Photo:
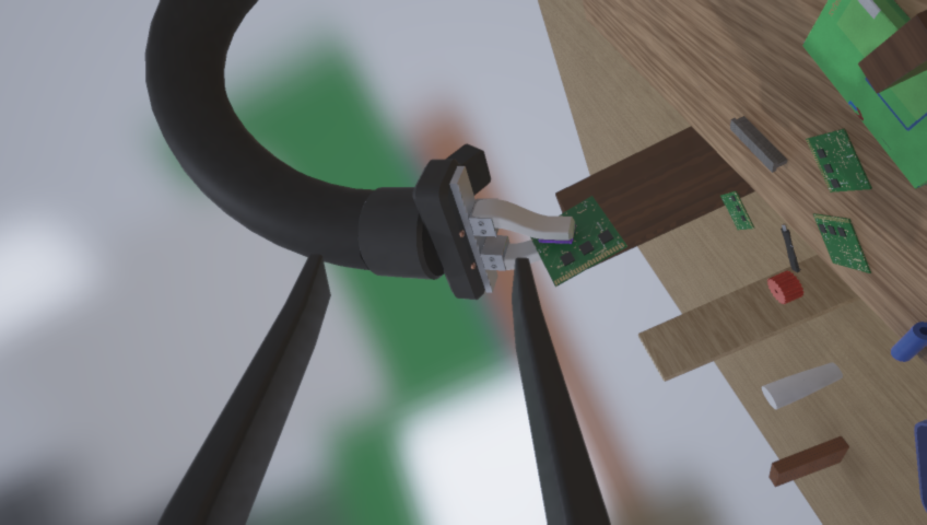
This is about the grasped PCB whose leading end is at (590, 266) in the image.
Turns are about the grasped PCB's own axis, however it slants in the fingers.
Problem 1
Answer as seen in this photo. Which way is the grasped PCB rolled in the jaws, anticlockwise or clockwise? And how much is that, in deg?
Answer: 16° anticlockwise
